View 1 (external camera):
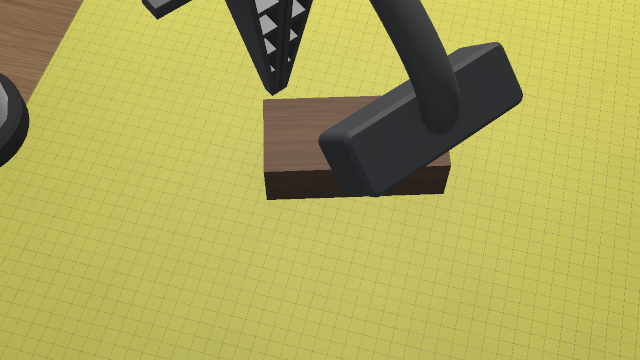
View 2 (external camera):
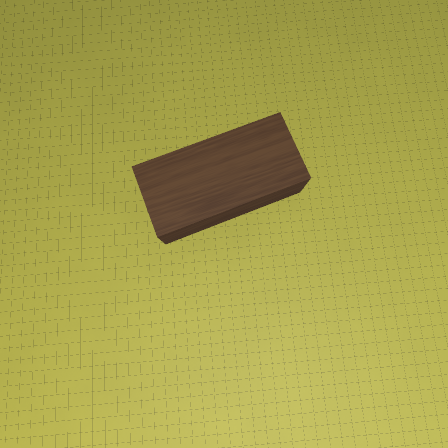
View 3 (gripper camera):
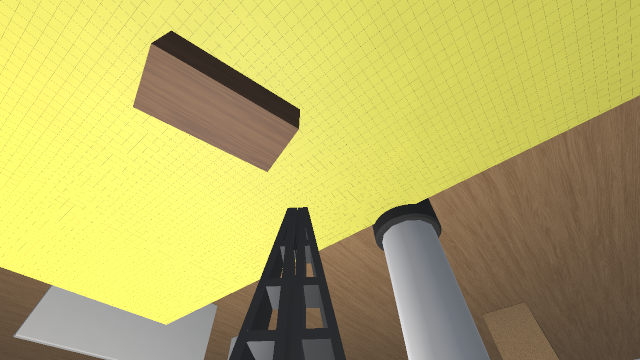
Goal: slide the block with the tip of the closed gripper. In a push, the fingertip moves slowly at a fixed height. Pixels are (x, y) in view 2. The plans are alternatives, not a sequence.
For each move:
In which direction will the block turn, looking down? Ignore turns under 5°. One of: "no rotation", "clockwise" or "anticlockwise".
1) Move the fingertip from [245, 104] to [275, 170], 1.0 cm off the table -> clockwise
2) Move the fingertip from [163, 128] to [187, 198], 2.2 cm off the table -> anticlockwise
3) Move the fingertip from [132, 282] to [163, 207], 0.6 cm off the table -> clockwise
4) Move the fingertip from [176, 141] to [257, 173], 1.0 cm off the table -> clockwise
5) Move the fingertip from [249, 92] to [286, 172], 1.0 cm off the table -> clockwise
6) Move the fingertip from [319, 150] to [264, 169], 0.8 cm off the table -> no rotation
